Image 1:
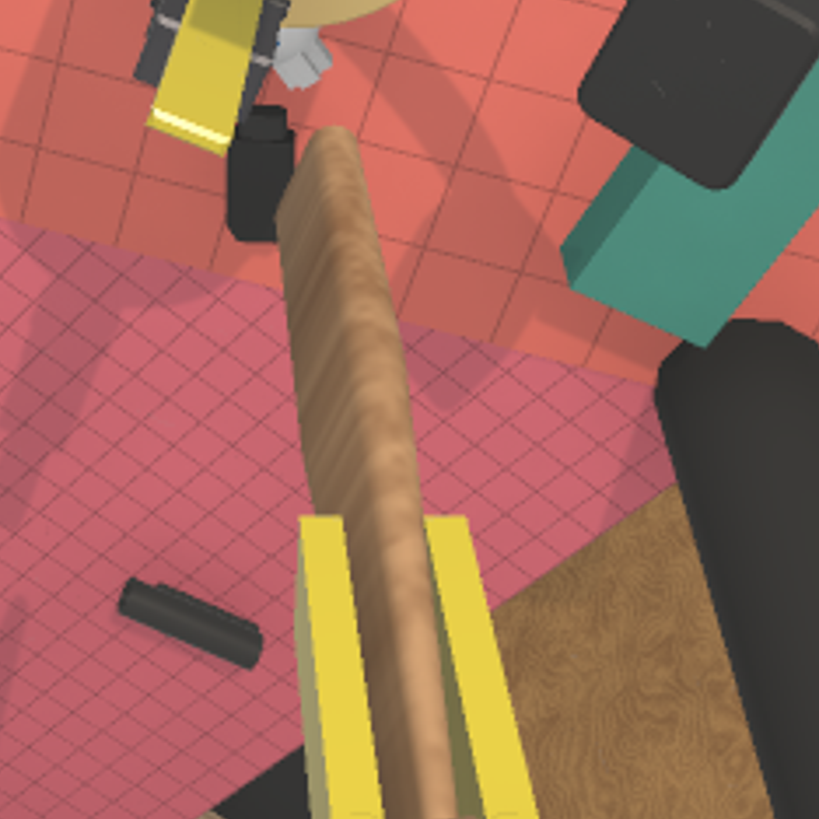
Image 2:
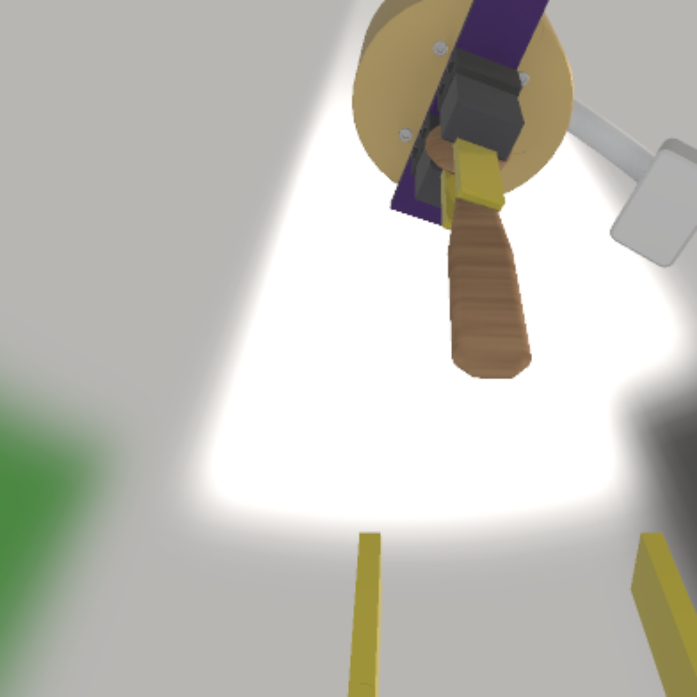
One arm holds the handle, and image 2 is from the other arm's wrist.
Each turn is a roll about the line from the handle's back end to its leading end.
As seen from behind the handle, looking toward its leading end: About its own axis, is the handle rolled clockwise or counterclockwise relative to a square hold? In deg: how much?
Clockwise, 19.5°
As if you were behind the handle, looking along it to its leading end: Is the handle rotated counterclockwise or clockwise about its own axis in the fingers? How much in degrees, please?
Clockwise, 19.5°
